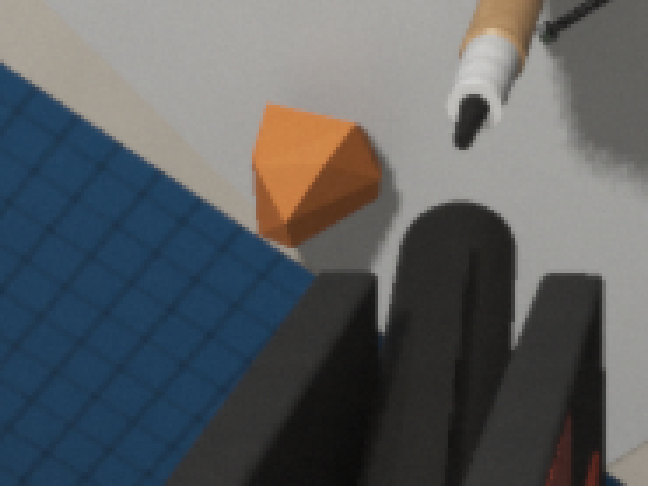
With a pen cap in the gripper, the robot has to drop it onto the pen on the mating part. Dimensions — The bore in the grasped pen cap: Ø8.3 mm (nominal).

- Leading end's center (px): (458, 252)
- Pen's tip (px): (462, 141)
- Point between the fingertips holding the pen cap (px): (461, 415)
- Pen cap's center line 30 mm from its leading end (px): (435, 462)
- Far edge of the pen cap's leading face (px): (442, 303)
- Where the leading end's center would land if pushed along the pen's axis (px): (482, 176)
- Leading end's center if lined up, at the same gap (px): (436, 215)
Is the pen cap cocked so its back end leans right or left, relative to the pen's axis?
Right
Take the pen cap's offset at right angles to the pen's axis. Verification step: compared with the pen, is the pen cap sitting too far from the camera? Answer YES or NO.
YES
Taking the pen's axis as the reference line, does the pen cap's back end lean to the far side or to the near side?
Near side
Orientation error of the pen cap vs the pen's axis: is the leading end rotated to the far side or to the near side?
Far side
